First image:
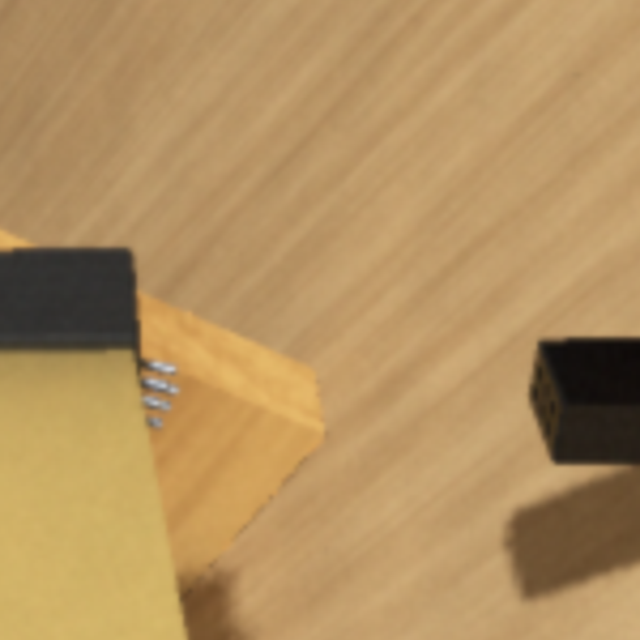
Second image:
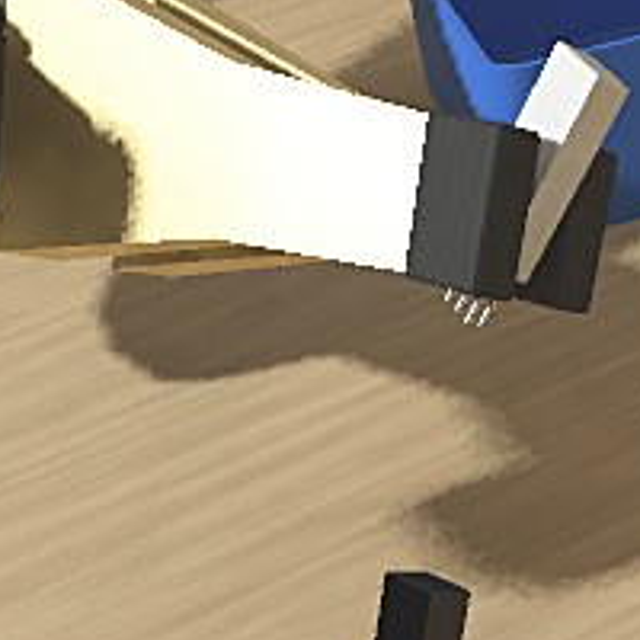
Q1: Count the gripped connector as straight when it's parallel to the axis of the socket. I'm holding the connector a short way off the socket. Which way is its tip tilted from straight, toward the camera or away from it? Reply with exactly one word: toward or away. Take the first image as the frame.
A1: toward
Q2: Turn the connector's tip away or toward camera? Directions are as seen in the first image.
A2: away
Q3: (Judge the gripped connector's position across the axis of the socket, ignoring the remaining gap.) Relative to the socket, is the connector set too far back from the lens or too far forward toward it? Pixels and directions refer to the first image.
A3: Too far forward toward the lens, 0.9 mm.
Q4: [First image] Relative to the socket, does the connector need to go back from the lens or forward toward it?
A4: Back from the lens, 0.9 mm.
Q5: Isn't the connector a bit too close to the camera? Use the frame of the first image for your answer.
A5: Yes
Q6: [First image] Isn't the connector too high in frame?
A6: Yes
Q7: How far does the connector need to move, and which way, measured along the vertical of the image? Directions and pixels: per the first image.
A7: 0.9 mm toward the bottom
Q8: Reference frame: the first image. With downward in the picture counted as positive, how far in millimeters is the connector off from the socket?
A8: -0.9 mm
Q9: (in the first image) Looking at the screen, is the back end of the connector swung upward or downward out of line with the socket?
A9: upward
